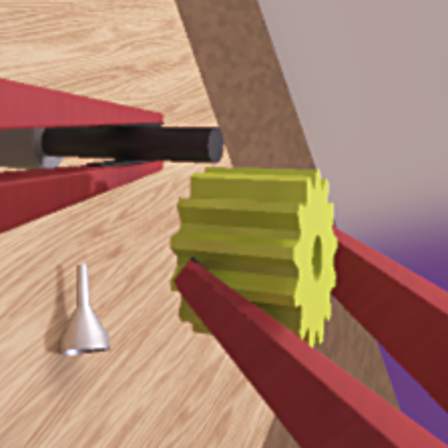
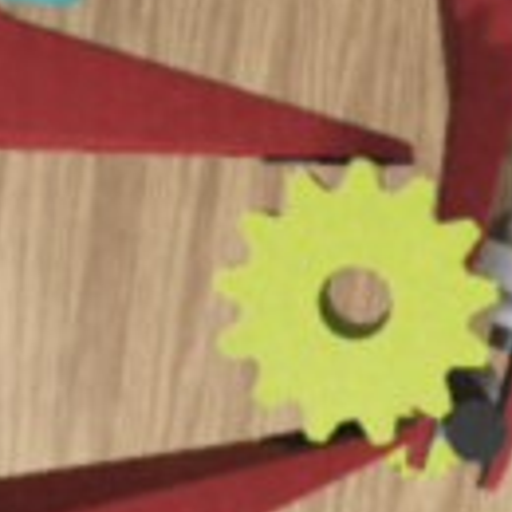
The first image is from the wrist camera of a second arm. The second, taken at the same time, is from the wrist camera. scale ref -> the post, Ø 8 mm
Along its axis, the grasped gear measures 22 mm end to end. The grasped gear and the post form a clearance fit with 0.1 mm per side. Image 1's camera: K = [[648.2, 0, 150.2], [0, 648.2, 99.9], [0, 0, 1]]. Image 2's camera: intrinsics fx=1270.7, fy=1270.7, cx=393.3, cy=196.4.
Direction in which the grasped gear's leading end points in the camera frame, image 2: [0.01, 0.01, 1.00]
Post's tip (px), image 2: [476, 432]
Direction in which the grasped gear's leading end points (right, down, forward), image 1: [-0.89, 0.02, 0.46]
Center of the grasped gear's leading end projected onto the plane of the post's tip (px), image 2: [363, 289]

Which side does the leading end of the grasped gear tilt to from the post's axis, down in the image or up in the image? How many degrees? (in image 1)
1 deg down
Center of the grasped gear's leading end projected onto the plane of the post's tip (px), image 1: [188, 245]

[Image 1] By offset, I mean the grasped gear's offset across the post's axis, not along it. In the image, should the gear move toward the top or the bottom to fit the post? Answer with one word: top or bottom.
top

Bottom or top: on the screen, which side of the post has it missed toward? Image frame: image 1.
bottom
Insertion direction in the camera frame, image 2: [0.01, 0.06, 1.00]
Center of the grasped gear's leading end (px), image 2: [362, 290]
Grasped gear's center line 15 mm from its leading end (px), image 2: [357, 298]
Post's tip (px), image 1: [216, 145]
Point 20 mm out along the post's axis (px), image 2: [486, 453]
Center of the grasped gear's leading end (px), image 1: [204, 247]

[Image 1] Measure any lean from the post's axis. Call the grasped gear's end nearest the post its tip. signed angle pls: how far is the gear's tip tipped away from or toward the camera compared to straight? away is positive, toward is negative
-3°

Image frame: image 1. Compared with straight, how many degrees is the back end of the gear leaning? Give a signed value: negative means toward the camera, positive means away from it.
+3°
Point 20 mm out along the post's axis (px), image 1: [308, 147]

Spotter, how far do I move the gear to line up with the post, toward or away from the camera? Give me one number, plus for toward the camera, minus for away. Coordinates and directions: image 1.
-11 mm

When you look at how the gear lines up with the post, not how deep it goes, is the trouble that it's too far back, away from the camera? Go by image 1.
No
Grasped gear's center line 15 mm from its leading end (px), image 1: [280, 254]
